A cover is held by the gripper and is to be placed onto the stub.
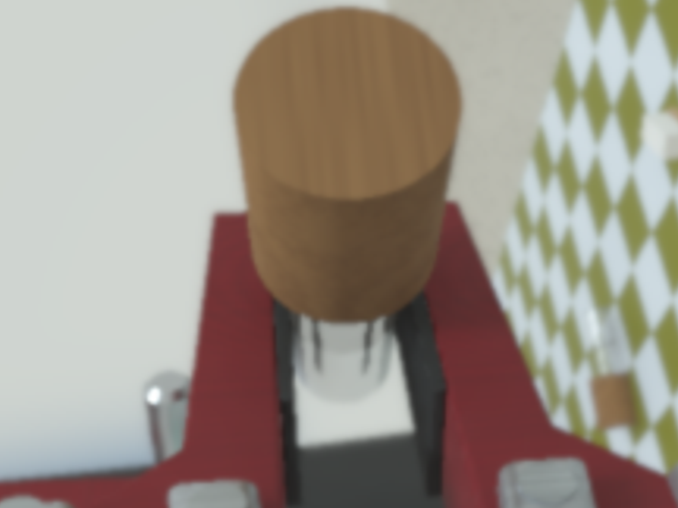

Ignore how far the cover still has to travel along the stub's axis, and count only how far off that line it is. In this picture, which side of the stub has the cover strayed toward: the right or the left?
It has strayed toward the right.
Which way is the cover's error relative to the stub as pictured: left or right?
Right
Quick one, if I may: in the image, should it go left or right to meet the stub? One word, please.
left
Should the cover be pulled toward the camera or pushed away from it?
pushed
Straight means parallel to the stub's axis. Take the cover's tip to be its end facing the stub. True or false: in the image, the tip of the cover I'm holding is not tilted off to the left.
True
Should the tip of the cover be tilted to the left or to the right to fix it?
The tip should be tilted to the left.
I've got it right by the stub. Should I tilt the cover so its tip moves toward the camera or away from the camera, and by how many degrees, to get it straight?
Tip toward the camera, 31°
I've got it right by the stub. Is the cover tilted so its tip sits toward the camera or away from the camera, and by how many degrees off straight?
Tip away from the camera, 31°
